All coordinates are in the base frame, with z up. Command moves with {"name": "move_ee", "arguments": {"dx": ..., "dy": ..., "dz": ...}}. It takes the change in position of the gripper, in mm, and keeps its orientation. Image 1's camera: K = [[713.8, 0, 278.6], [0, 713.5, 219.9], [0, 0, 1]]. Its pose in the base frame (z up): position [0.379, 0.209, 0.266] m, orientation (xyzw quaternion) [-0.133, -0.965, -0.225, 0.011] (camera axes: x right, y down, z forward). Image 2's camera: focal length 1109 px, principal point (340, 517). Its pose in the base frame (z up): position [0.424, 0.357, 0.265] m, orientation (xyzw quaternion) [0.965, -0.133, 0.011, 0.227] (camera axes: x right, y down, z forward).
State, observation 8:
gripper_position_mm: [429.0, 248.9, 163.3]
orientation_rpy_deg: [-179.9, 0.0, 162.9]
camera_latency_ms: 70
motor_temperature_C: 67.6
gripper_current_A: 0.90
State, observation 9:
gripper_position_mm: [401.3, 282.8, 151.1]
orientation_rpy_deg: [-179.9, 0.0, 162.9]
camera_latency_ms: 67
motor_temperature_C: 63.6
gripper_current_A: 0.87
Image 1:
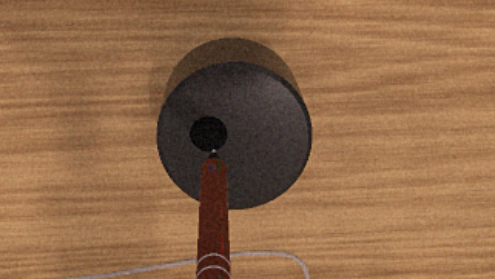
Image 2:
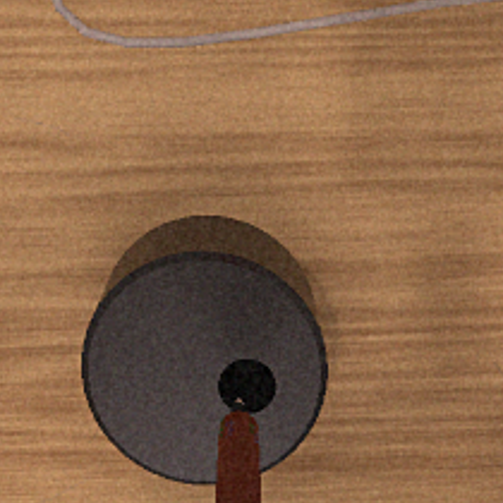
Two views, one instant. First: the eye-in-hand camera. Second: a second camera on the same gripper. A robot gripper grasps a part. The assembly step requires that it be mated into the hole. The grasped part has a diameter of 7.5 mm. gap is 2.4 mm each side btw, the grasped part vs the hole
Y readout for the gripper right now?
282.8 mm

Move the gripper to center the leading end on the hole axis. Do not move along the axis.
{"name": "move_ee", "arguments": {"dx": 1.3, "dy": -1.7, "dz": 0.0}}

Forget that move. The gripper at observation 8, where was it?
[429.0, 248.9, 163.3]
